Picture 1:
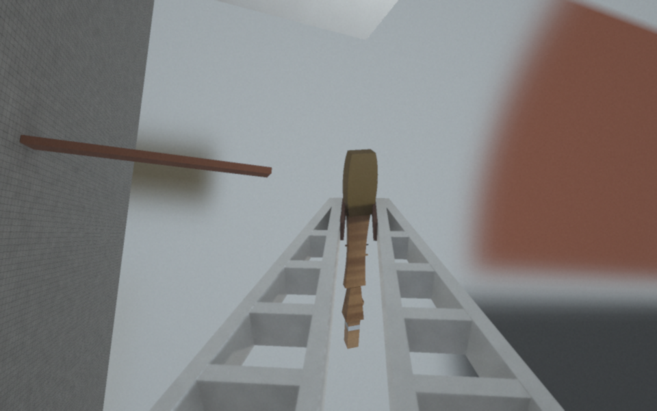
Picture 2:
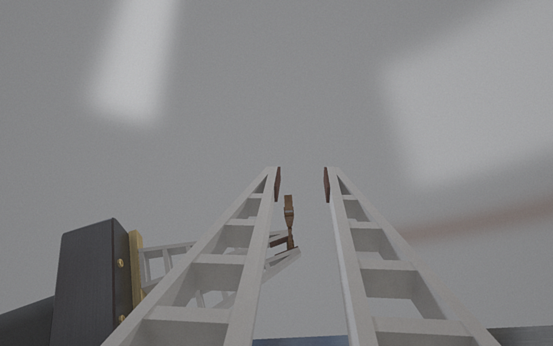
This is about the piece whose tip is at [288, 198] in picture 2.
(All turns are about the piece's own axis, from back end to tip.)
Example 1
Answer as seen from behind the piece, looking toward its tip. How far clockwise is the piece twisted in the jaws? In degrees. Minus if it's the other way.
-19
